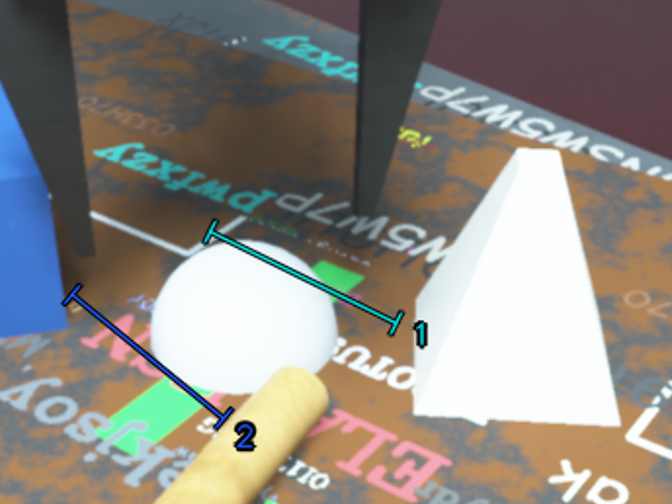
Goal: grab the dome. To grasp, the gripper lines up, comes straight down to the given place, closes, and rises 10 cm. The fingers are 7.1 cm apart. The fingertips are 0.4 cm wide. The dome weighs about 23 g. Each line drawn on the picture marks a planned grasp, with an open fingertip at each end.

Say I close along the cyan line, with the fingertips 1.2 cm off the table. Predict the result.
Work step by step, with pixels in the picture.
Open fingertips: [210, 231] and [396, 323]
Way in: clear.
The fingers overlap it by 0.8 cm from their tips.
They meet a corner or a slope.
That's too steep for friction to hold.
Answer: It slips out as the fingers close.
